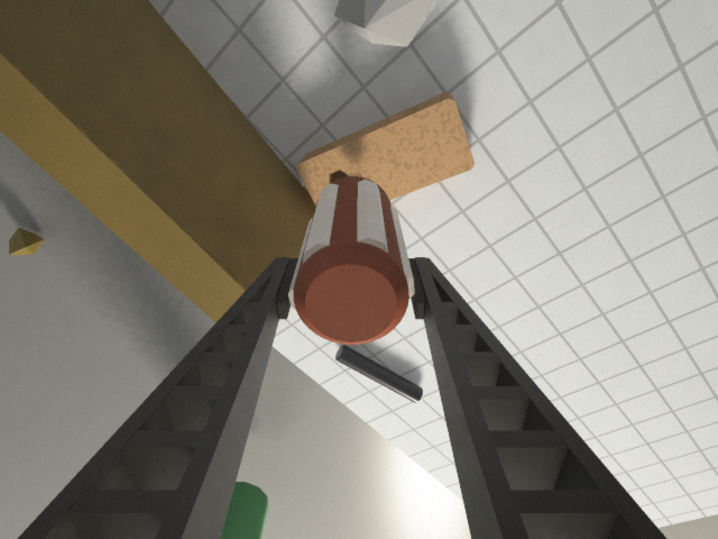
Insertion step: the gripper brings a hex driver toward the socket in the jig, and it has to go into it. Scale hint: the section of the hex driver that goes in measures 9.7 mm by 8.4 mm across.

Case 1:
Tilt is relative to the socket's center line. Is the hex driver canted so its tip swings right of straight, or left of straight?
Left
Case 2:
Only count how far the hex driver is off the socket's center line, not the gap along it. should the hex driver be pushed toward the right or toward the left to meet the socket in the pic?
toward the left
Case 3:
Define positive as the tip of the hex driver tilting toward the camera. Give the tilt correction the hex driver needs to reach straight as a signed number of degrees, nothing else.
8
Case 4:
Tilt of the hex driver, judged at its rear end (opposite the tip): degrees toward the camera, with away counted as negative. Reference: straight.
8°
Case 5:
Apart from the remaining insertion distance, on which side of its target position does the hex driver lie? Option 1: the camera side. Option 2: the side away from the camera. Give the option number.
1
